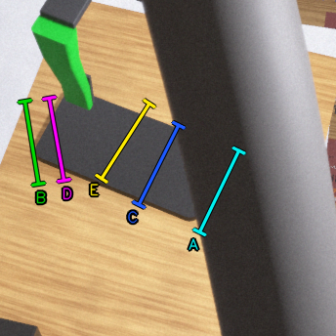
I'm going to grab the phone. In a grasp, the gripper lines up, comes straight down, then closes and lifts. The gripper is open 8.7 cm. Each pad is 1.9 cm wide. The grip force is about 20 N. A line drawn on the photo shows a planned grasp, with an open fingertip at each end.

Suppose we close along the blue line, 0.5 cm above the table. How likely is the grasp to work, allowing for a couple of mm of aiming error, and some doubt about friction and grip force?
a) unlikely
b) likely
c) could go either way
b
